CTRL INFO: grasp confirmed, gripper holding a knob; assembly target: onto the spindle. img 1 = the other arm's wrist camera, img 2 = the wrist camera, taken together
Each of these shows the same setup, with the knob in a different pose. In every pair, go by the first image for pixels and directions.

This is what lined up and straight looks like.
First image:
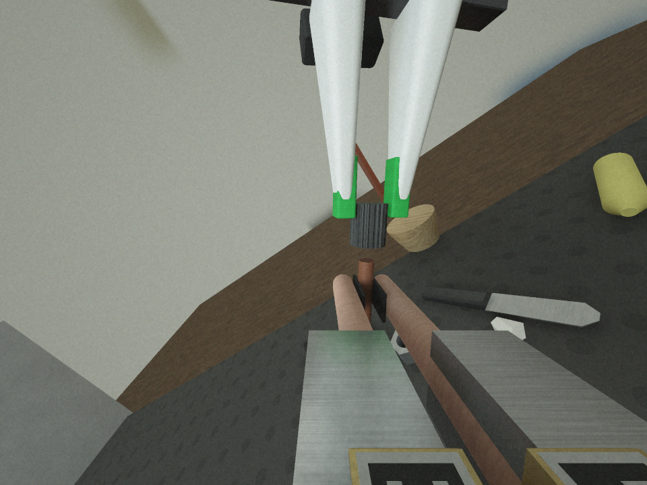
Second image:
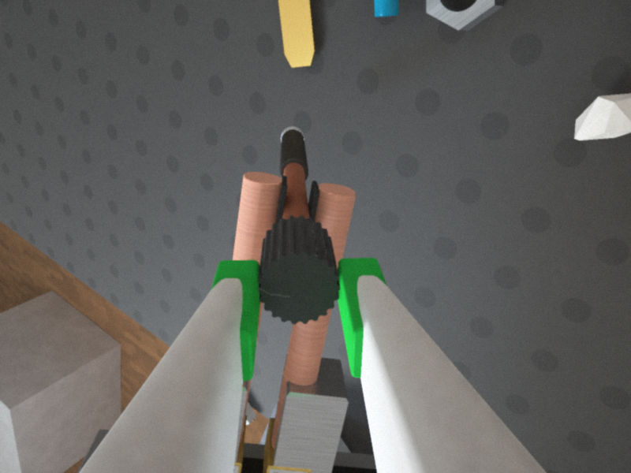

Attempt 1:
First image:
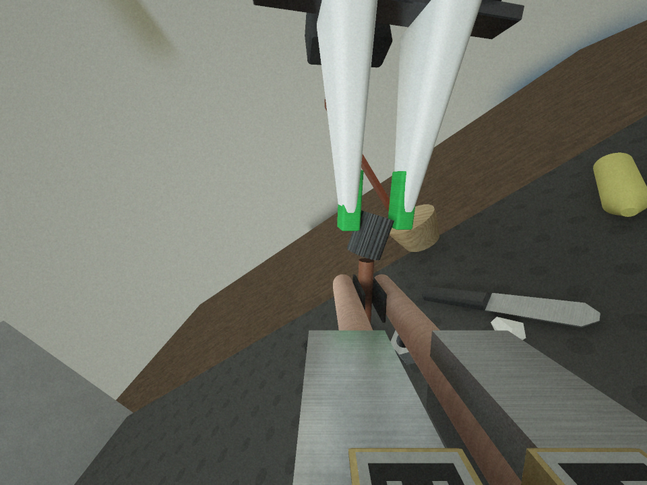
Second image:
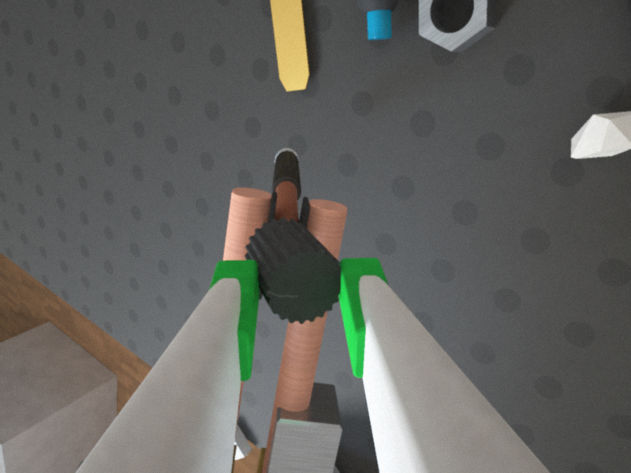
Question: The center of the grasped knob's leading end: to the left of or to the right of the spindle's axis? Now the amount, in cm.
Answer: Left, 0.20 cm

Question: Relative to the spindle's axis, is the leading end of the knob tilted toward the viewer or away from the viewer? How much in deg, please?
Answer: Toward, 5 degrees

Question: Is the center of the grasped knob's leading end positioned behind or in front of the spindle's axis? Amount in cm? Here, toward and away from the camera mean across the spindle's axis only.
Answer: Behind, 0.05 cm

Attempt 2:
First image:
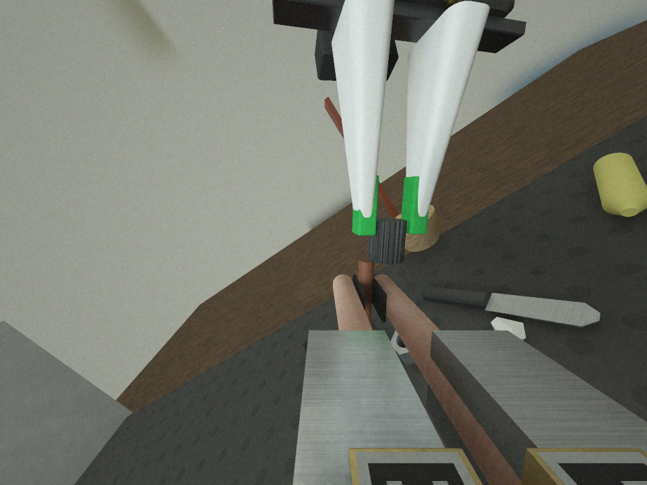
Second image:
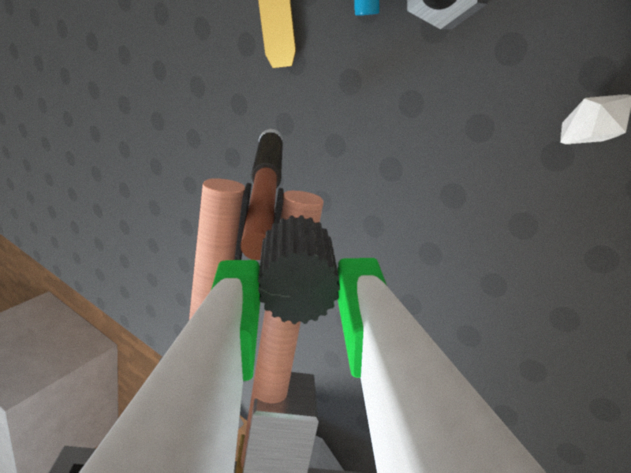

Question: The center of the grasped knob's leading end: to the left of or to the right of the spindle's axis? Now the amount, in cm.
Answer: Right, 1.06 cm

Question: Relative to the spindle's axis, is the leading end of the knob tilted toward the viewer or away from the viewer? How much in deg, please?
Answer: 0 degrees

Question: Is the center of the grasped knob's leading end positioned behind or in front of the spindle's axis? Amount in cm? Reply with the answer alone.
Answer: Behind, 0.42 cm
